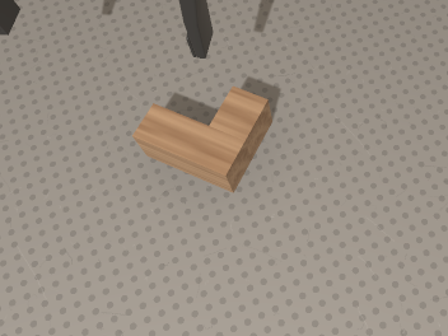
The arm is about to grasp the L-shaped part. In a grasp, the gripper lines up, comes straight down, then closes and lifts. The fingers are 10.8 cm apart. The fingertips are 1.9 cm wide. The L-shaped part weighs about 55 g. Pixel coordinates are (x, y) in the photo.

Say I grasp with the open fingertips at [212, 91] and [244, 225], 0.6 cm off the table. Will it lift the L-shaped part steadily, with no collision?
Yes.
